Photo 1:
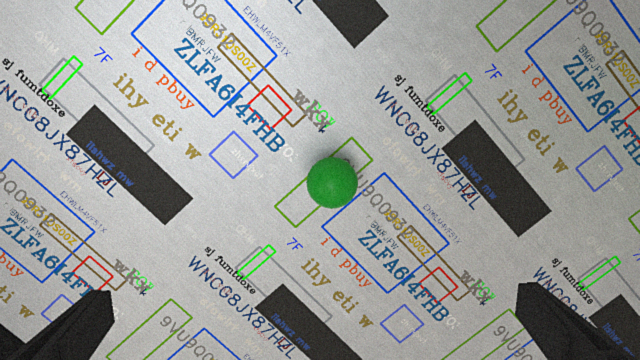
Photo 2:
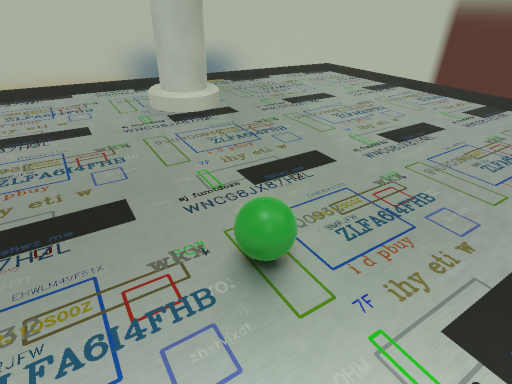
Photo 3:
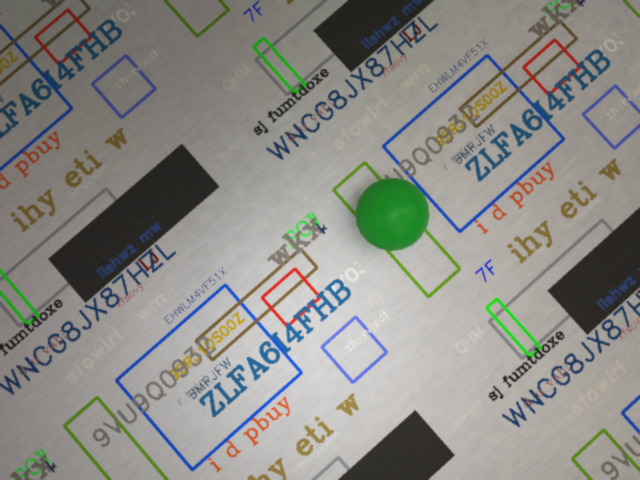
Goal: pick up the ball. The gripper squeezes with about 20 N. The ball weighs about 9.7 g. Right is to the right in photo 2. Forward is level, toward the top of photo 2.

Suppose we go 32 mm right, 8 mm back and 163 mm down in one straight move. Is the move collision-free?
Yes
